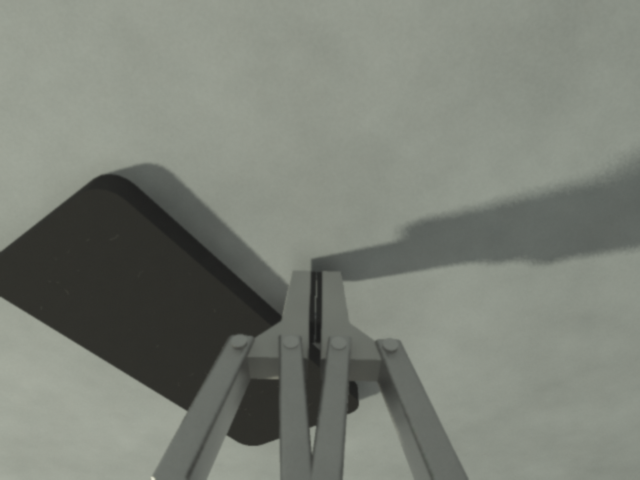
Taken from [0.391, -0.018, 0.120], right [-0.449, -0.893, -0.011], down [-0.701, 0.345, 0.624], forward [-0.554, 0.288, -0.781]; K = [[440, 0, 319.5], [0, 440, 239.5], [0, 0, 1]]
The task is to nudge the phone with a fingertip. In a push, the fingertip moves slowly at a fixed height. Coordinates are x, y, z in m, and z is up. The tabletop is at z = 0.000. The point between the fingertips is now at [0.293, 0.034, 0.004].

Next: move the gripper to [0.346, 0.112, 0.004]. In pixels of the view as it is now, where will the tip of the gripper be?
[45, 253]

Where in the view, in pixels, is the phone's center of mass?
[198, 343]

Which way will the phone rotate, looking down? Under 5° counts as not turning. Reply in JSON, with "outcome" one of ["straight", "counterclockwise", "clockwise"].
{"outcome": "counterclockwise"}
